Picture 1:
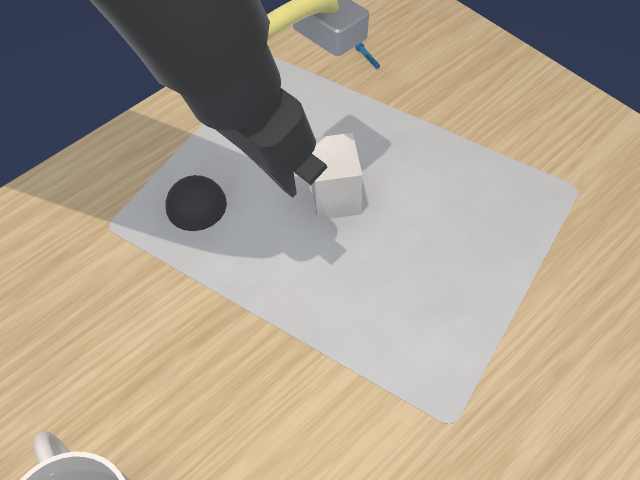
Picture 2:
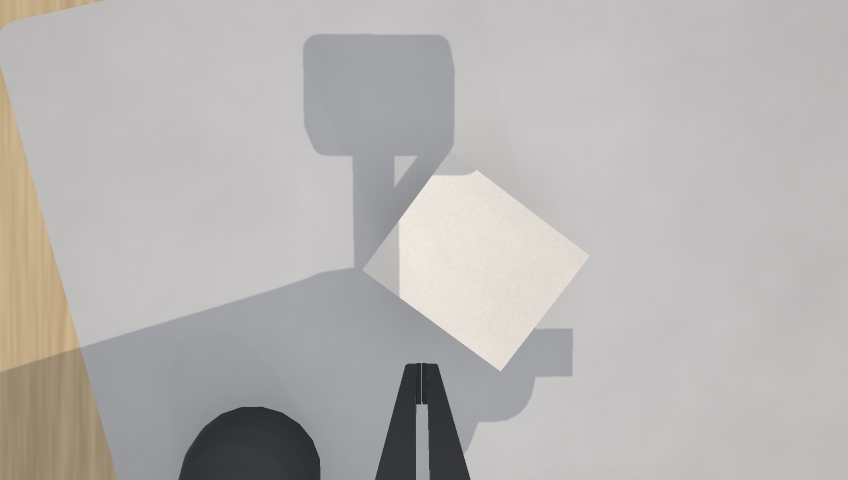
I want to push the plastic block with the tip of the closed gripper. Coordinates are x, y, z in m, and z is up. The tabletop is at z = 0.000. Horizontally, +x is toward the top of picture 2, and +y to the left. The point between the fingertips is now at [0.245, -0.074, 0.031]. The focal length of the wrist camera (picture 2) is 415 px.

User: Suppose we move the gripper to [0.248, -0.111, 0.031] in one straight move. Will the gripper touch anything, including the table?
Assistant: No

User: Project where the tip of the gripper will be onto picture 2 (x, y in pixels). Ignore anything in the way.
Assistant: [527, 359]
